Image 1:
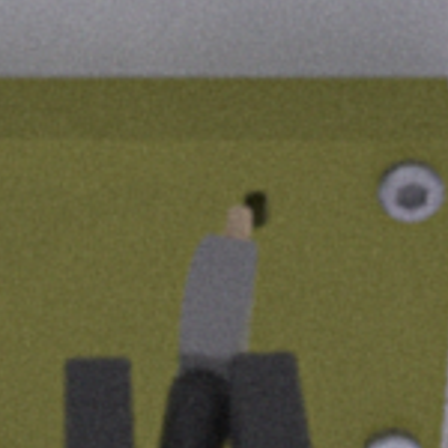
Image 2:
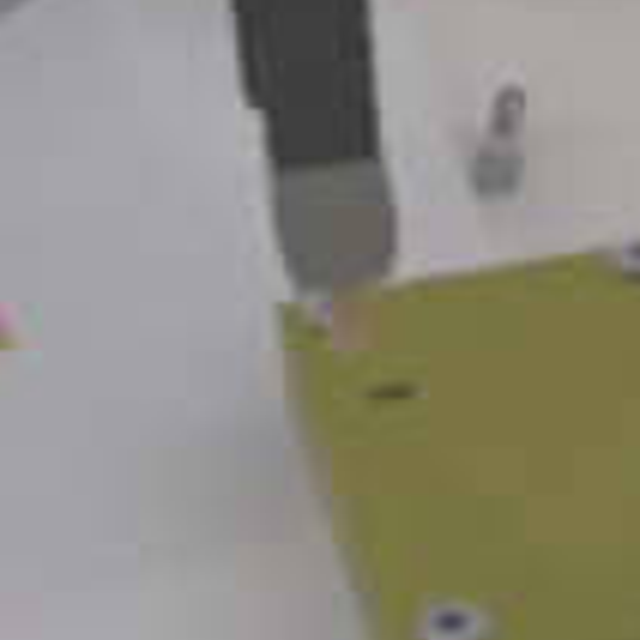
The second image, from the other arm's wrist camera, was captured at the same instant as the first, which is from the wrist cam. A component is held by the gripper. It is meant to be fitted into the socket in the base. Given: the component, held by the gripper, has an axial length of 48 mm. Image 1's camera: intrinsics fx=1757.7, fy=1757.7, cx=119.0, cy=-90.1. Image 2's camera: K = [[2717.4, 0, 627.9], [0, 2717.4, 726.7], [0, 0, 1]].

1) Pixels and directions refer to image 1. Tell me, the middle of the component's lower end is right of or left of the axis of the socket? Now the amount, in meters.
0.0018 m left
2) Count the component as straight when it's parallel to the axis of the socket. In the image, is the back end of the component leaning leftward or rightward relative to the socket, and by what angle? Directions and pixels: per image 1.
Leftward, 9°
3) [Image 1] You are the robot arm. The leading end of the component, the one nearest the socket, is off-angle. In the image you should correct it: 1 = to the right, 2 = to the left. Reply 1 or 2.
2
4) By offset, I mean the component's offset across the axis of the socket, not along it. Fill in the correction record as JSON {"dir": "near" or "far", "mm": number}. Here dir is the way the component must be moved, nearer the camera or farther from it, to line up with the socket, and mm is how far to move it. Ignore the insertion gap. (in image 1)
{"dir": "far", "mm": 4.0}
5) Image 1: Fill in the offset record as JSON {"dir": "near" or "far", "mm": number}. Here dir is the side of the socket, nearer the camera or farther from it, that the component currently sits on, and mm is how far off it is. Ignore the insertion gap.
{"dir": "near", "mm": 4.0}
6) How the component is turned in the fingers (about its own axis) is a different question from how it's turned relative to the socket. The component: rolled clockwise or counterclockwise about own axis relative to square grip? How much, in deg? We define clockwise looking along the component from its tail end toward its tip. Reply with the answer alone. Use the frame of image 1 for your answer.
4° clockwise
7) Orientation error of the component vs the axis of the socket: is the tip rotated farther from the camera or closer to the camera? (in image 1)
Farther
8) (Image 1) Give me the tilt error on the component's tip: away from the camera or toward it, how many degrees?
Away from the camera, 4°
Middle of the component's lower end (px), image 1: (239, 224)
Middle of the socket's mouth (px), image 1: (256, 210)
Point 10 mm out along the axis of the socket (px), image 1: (261, 268)
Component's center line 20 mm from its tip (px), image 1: (213, 345)
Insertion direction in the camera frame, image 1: [0.02, -0.42, 0.91]
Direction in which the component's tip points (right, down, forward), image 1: [0.18, -0.37, 0.91]
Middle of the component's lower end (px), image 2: (352, 345)
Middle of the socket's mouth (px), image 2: (391, 393)
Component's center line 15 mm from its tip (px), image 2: (335, 230)
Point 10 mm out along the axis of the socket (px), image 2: (383, 311)
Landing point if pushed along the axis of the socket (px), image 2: (359, 410)
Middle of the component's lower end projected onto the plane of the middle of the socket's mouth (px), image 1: (236, 178)
